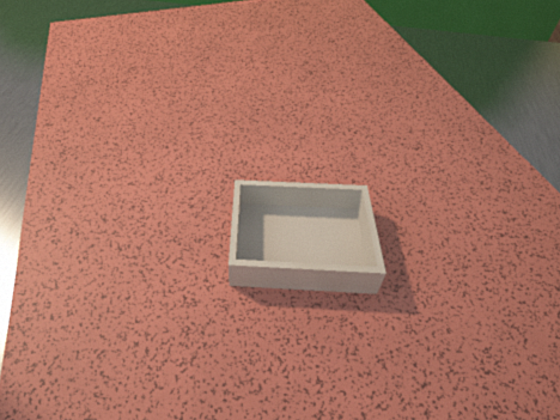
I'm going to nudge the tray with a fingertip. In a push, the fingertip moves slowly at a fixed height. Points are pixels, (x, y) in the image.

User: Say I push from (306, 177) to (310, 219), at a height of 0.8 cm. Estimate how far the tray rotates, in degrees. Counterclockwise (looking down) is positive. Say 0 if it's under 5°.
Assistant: -13
